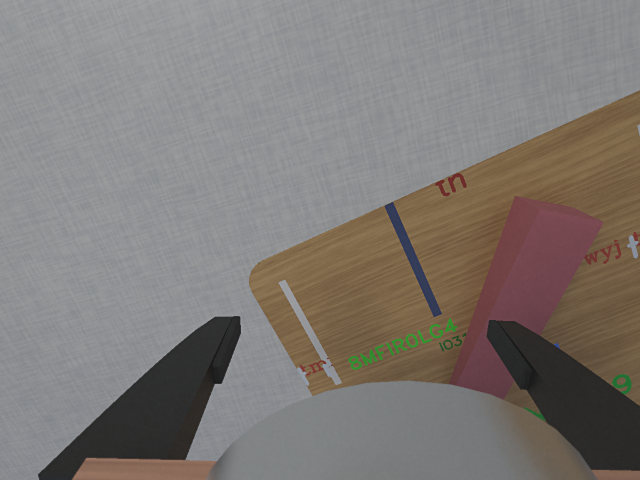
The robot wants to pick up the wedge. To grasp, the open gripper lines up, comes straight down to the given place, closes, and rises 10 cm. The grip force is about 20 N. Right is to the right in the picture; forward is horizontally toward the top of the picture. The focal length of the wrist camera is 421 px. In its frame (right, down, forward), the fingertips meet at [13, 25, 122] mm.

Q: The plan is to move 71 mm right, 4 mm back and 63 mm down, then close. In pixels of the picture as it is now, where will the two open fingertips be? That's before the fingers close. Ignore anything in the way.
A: [434, 259] and [601, 261]

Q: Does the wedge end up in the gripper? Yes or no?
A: Yes

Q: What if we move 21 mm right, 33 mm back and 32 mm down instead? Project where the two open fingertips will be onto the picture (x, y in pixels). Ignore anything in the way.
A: [315, 356] and [500, 359]

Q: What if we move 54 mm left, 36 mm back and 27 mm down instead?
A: [120, 368] and [305, 371]

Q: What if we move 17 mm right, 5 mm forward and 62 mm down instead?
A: [310, 239] and [479, 241]
